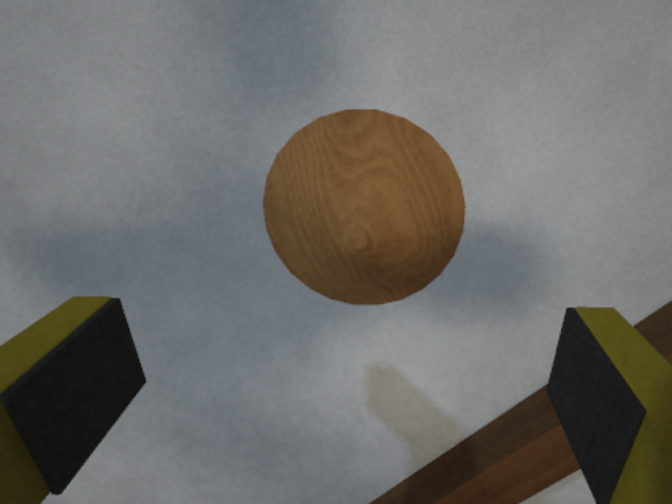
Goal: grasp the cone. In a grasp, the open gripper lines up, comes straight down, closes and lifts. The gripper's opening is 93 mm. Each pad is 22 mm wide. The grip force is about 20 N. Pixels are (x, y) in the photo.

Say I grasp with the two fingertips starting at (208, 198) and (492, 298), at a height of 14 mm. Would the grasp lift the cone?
No.
